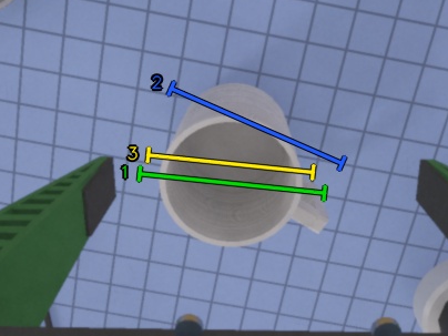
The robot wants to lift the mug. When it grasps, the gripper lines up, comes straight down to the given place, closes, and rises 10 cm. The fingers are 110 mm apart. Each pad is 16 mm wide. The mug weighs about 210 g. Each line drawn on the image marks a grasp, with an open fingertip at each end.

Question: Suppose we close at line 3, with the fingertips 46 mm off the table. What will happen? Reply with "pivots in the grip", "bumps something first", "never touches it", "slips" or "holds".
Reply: holds
